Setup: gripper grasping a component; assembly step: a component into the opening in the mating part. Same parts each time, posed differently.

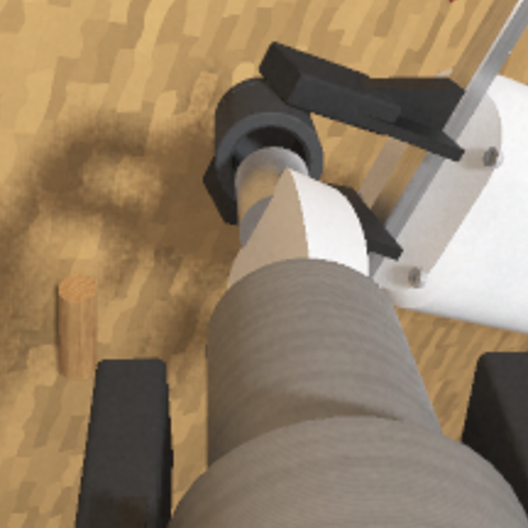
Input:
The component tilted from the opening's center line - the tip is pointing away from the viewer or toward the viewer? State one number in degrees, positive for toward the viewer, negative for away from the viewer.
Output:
0
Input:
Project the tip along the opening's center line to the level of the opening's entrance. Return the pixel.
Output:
(269, 163)
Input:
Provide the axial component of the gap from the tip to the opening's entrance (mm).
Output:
7.8

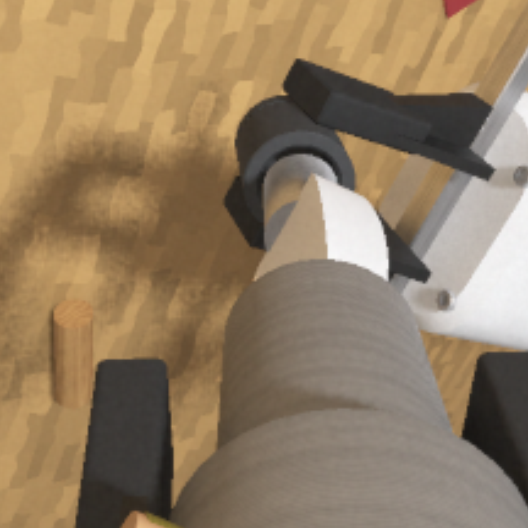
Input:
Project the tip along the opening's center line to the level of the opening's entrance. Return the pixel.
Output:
(299, 184)
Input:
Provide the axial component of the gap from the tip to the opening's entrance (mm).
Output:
1.0

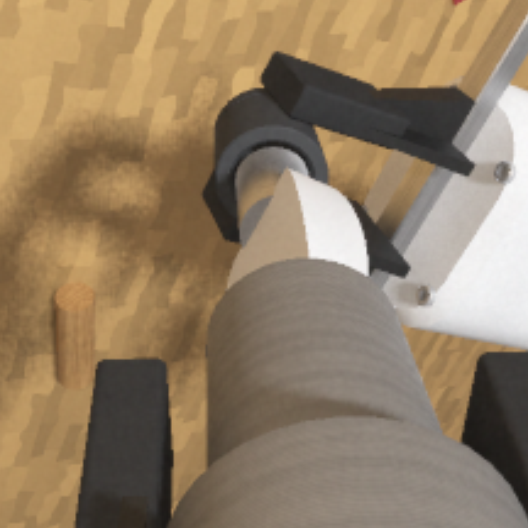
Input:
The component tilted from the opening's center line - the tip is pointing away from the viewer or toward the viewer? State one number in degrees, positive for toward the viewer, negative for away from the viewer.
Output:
0
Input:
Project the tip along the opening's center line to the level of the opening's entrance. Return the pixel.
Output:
(272, 179)
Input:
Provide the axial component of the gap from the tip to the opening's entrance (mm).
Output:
0.1

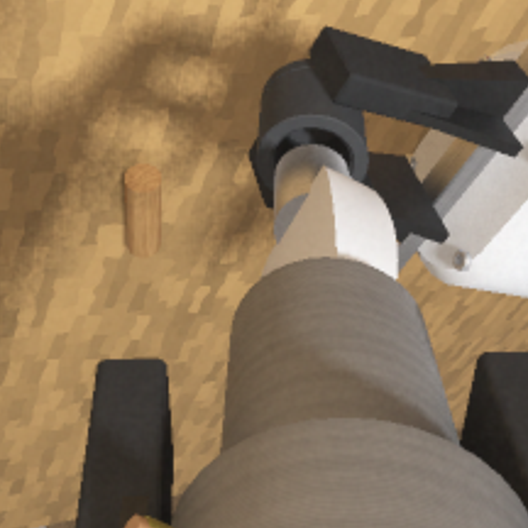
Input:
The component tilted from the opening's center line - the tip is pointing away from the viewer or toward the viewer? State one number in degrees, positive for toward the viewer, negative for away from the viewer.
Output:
-11
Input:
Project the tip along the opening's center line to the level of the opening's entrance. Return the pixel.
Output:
(311, 162)
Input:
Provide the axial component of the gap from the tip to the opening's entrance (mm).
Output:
4.9

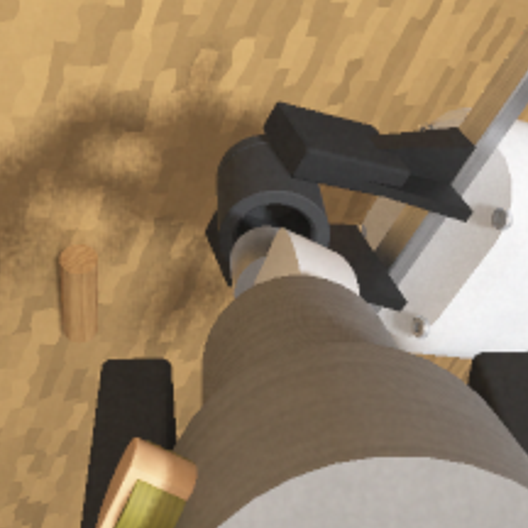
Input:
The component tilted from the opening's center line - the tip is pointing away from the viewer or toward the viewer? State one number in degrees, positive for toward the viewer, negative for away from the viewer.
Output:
-21
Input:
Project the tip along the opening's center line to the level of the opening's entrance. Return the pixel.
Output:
(265, 253)
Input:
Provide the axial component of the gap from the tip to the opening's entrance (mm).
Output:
2.7

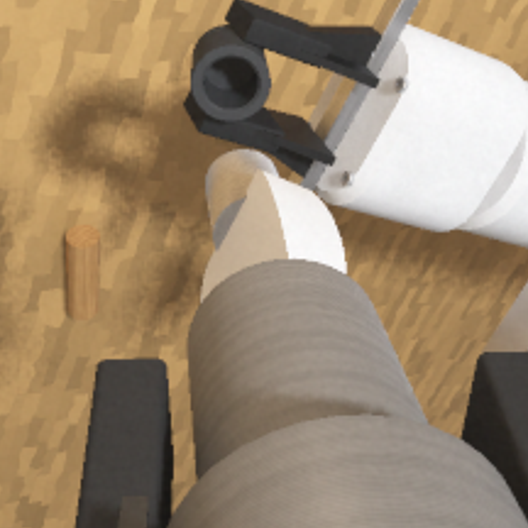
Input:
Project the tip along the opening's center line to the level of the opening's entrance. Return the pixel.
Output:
(230, 74)
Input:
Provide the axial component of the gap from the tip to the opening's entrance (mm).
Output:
68.8

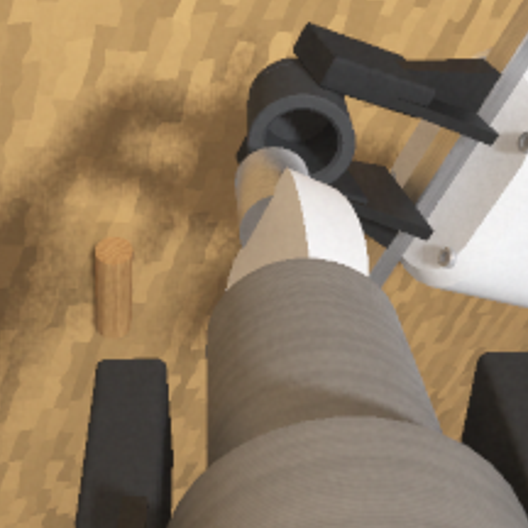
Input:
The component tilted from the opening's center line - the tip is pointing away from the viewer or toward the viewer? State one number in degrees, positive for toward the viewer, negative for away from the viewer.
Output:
-2
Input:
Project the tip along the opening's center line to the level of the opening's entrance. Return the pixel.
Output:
(270, 153)
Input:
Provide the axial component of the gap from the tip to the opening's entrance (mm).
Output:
11.5

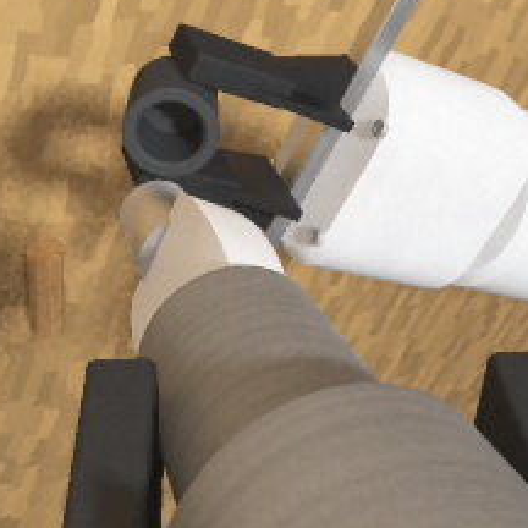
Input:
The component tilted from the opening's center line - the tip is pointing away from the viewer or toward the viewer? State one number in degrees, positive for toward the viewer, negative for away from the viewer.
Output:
-9
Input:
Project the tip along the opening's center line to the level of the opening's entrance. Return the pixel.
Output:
(162, 150)
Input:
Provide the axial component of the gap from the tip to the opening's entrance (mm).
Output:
29.1
